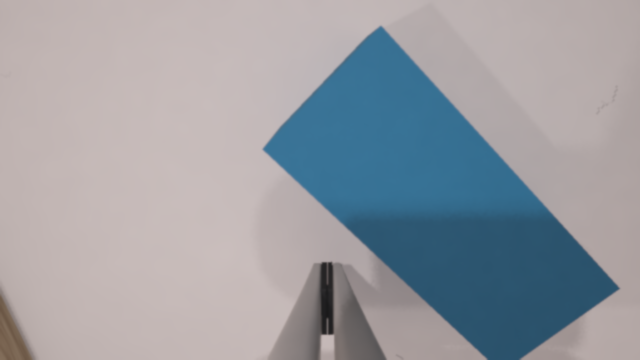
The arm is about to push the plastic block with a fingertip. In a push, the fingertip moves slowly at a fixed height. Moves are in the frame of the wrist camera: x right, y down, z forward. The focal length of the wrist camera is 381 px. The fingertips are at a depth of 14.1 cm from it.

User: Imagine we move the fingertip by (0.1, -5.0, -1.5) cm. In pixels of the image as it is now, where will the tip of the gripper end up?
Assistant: (331, 143)

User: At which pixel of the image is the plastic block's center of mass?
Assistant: (431, 199)

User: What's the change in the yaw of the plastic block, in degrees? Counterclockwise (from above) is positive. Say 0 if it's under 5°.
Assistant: -22

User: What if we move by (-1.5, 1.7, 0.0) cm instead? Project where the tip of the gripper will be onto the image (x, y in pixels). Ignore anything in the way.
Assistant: (287, 328)

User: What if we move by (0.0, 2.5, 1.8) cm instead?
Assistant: (326, 331)

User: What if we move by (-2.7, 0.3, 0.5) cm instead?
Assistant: (255, 285)

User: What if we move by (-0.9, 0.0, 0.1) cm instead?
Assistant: (302, 281)
